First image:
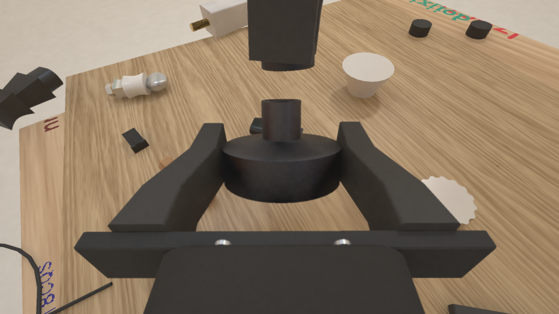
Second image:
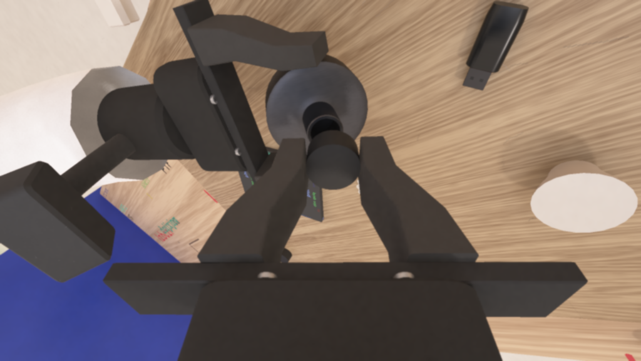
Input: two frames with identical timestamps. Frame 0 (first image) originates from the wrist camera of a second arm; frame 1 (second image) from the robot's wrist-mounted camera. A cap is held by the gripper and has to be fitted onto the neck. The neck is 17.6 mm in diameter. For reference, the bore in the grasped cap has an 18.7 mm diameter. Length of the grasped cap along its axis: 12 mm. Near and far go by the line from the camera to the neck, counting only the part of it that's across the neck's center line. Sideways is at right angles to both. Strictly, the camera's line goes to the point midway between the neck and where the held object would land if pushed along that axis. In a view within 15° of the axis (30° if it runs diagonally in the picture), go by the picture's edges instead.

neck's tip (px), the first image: [281, 100]
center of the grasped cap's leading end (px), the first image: [287, 66]
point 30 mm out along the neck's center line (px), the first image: [280, 24]
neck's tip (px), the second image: [325, 132]
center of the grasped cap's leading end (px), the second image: [332, 152]
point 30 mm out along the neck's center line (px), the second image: [340, 168]
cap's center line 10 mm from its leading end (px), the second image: [332, 165]
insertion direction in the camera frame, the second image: [-0.17, -0.59, 0.79]
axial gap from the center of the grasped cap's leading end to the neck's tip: 13.7 mm
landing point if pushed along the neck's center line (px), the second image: [326, 138]
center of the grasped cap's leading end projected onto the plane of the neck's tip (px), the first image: [288, 99]
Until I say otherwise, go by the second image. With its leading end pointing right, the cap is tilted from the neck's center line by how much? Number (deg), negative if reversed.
11
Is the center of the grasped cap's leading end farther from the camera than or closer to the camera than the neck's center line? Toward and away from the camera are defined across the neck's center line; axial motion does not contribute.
farther
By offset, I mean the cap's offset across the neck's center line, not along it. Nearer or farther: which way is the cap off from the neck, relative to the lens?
Farther
